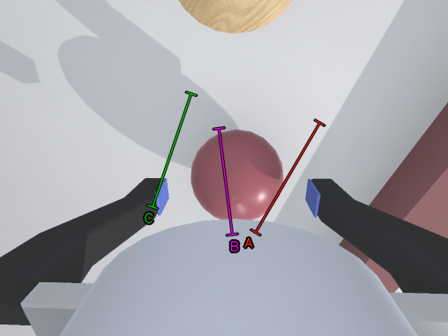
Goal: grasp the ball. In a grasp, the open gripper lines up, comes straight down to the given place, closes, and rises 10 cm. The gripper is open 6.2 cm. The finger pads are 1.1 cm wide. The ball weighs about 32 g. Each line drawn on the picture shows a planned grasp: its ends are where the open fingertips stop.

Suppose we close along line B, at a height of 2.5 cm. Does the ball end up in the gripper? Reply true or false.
true
